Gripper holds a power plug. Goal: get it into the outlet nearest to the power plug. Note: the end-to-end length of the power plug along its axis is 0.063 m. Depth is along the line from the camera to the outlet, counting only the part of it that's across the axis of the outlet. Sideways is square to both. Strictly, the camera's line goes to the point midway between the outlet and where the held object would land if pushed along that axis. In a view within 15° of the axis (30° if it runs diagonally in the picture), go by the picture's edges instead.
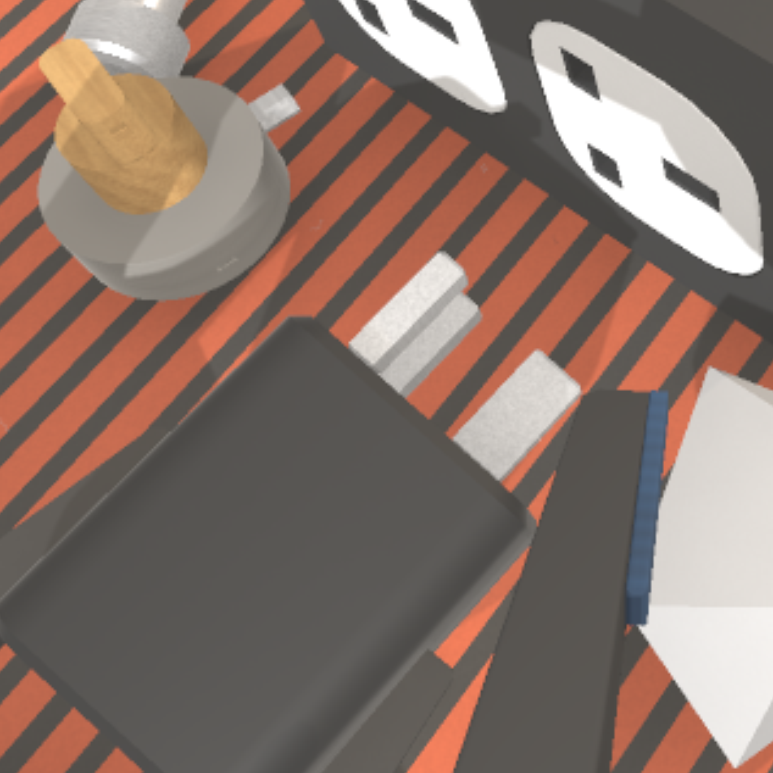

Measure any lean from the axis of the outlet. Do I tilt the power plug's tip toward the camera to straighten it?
No.
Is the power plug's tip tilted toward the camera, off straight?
Yes.
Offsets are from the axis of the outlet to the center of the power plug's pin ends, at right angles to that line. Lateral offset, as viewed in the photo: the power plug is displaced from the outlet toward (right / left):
Right
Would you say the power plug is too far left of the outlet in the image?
No
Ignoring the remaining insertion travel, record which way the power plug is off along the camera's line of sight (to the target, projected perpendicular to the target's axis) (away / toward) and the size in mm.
Away, 8 mm
